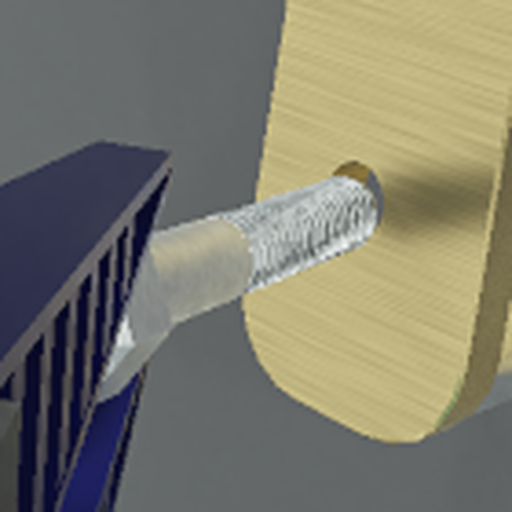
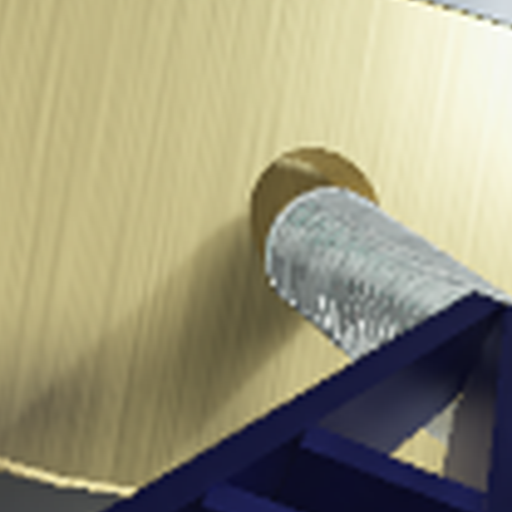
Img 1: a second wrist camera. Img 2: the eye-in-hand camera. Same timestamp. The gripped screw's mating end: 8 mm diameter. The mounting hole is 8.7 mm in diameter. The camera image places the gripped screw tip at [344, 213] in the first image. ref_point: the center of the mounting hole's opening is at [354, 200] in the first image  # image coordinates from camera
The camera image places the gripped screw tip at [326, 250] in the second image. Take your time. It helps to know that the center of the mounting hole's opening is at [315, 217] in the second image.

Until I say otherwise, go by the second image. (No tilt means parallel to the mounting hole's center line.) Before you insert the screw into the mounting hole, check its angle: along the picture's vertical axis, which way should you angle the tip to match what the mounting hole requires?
Down

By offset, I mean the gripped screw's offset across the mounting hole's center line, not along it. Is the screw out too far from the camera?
No

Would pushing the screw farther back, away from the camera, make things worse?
No

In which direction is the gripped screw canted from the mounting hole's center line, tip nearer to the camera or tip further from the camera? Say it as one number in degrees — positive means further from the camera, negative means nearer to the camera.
+5

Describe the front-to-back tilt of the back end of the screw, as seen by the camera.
Leaning toward the camera

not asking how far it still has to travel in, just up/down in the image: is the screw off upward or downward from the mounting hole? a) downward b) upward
a

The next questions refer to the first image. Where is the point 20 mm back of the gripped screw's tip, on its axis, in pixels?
[244, 249]

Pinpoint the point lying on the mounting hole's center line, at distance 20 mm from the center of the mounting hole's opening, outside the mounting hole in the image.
[207, 225]

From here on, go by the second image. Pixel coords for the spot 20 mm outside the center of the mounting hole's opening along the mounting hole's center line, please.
[440, 187]

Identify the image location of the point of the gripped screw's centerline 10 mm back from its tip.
[381, 294]

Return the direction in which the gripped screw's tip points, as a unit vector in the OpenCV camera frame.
[-0.43, -0.34, 0.84]

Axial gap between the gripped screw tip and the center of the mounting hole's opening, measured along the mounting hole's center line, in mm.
3.7 mm

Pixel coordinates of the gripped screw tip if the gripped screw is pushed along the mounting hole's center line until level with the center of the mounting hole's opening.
[306, 254]

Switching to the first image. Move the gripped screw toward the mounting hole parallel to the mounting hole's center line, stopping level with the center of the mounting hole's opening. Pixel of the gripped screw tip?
[369, 208]

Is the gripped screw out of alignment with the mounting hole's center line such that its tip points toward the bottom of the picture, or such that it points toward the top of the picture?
Up

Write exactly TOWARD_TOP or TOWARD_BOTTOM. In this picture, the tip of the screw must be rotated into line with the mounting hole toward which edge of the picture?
TOWARD_BOTTOM
